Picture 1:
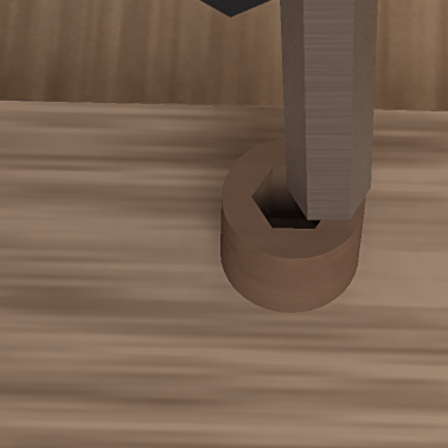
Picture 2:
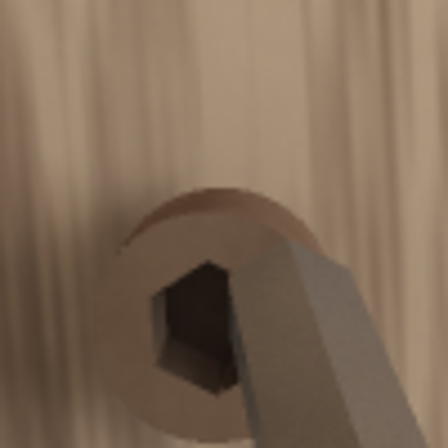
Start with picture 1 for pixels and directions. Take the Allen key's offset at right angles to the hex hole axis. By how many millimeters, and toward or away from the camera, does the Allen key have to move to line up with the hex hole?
6 mm away from the camera.
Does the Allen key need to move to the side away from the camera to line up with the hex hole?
Yes
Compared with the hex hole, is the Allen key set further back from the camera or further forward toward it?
Further forward
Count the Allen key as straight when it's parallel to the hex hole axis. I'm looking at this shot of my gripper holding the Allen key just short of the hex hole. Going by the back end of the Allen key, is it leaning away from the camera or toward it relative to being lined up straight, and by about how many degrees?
Toward the camera, 6°
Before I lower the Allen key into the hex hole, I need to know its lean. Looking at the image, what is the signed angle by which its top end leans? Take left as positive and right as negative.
3°
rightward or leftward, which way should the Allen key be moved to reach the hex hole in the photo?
leftward
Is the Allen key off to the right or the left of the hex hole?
It's off to the right.
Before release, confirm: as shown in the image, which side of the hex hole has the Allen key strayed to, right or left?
Right
